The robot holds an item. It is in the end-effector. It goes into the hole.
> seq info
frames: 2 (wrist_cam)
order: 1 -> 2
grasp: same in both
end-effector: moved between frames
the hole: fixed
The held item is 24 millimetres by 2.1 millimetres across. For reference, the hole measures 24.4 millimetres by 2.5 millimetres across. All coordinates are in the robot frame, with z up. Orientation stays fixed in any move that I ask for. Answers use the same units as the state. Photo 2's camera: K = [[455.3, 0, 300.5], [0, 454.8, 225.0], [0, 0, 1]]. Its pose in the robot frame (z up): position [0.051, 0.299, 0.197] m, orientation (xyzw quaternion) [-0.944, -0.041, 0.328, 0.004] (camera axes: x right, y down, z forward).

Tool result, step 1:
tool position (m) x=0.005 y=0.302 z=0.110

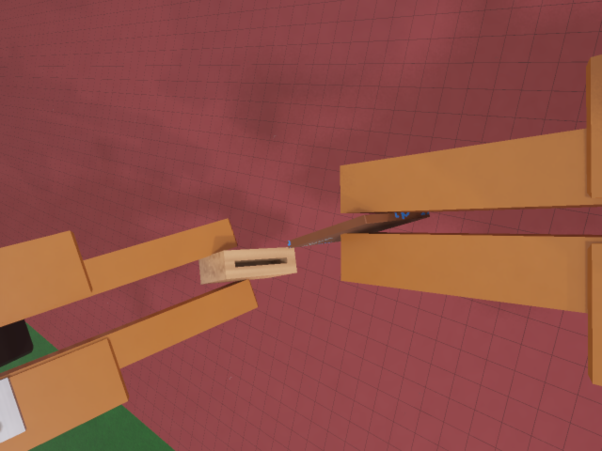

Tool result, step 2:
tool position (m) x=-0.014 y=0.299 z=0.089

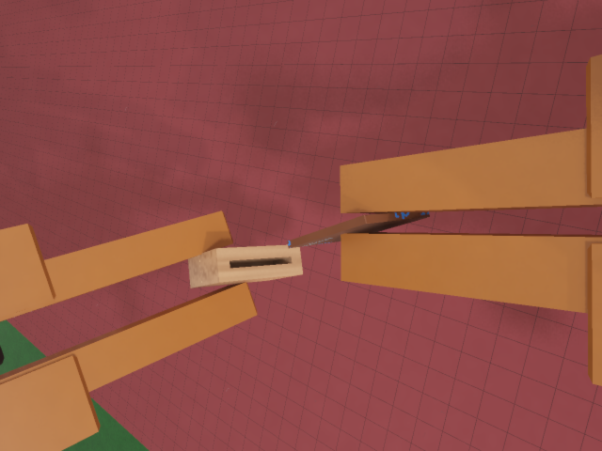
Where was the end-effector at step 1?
x=0.005 y=0.302 z=0.110
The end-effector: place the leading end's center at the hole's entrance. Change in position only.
x=-0.025 y=-0.010 z=-0.003
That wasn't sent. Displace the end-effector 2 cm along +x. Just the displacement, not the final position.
x=0.020 y=0.000 z=0.000
